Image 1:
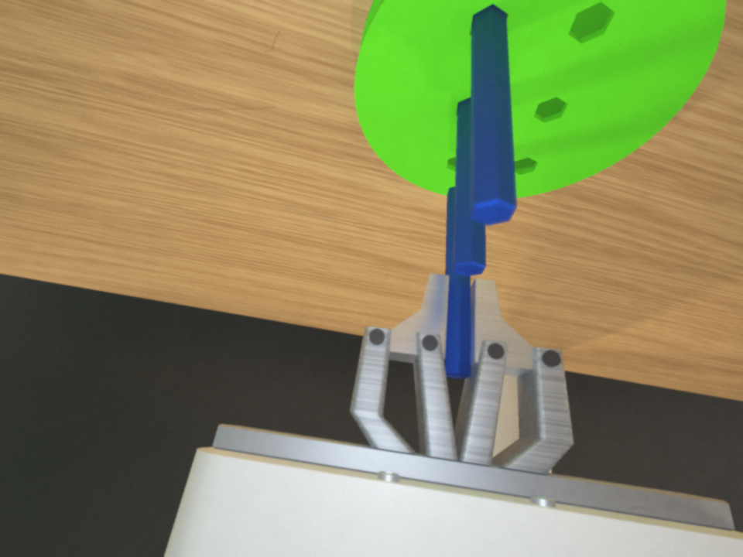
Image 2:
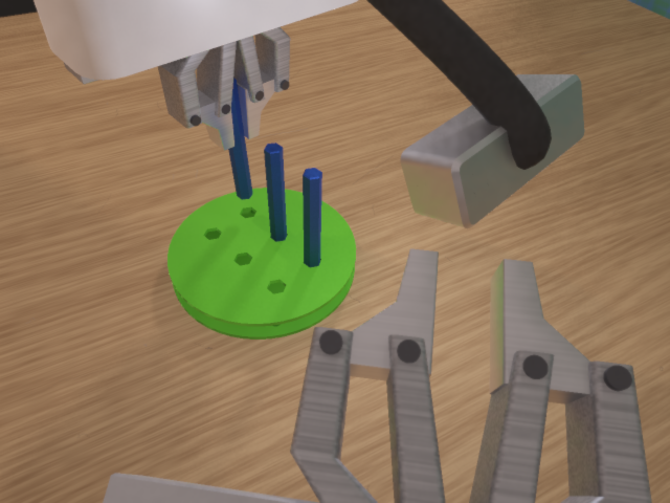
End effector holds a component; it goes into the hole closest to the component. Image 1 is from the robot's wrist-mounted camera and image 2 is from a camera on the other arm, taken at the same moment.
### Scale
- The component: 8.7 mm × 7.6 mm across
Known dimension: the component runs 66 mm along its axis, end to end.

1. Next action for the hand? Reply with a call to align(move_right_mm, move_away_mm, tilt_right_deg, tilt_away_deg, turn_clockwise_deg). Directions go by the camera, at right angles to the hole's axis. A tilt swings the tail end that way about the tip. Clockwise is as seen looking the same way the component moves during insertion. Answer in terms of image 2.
align(0.6, -0.4, 2, -1, -3)
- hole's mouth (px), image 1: (458, 164)
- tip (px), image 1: (458, 191)
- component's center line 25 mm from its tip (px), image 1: (457, 252)
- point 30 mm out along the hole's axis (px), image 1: (456, 232)
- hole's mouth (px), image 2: (248, 212)
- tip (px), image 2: (245, 195)
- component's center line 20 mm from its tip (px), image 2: (240, 164)
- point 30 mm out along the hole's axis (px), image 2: (243, 168)
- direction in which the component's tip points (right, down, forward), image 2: [0.00, 0.70, 0.72]
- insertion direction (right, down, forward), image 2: [-0.03, 0.69, 0.72]
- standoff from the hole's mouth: 0.0119 m
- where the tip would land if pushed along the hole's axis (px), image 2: (247, 212)
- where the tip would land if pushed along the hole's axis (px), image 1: (458, 165)
